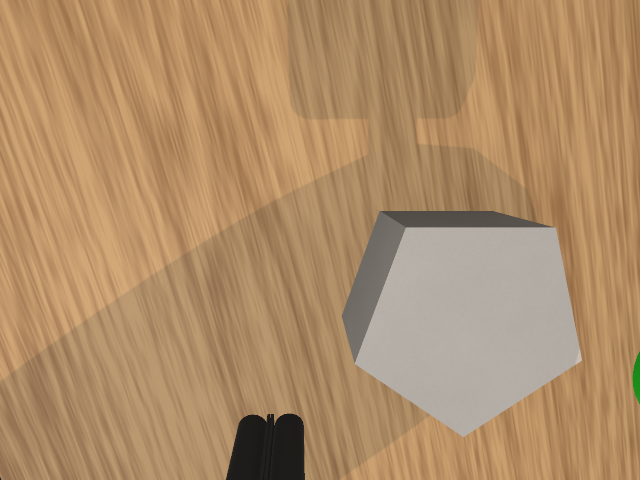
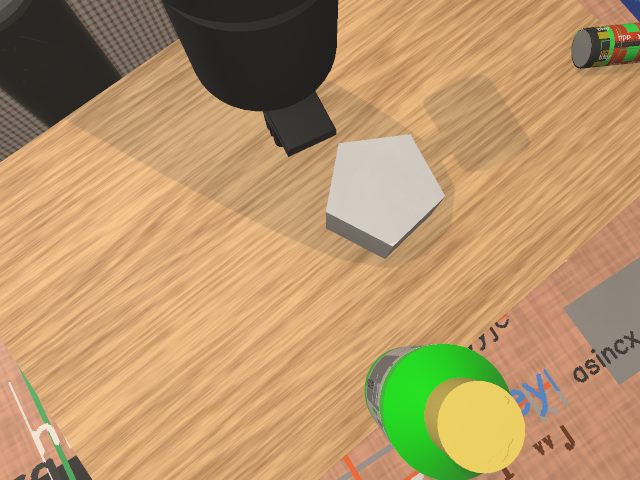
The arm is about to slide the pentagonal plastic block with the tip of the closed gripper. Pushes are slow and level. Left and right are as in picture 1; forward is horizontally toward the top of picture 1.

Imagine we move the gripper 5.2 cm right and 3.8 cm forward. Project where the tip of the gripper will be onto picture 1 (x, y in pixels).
(435, 317)

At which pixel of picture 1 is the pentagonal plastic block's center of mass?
(449, 304)

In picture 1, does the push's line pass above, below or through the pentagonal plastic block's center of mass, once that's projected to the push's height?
Above it

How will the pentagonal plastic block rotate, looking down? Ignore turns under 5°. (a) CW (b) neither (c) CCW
a

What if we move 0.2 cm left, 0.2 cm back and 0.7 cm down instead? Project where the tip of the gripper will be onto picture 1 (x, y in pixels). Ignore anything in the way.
(265, 425)

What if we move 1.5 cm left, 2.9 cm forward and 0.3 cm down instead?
(220, 345)
